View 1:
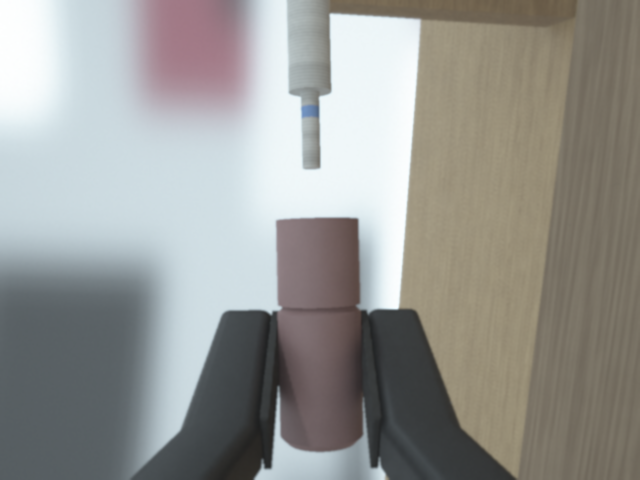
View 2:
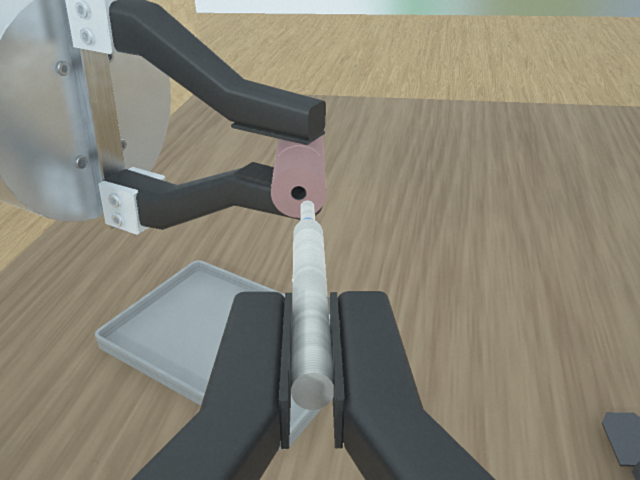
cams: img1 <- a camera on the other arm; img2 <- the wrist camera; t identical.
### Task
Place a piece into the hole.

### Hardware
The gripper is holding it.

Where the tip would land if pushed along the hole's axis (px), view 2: [307, 190]
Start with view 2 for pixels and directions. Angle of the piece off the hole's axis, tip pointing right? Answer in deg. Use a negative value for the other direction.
-1
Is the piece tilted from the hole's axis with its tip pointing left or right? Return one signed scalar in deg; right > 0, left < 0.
-1
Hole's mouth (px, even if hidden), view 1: [317, 219]
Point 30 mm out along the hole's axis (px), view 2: [296, 250]
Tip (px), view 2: [307, 206]
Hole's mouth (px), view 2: [298, 193]
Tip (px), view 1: [311, 168]
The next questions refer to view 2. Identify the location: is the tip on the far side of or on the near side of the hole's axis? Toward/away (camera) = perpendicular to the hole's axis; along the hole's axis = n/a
Near side
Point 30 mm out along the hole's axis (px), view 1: [313, 54]
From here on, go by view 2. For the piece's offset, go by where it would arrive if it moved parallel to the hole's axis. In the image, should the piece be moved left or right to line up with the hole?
Left
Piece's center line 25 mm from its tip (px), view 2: [308, 258]
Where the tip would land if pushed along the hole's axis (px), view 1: [312, 220]
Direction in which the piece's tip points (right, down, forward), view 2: [-0.03, -0.50, 0.87]
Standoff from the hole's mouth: 9.5 mm
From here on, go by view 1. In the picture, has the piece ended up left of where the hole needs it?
Yes
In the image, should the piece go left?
No
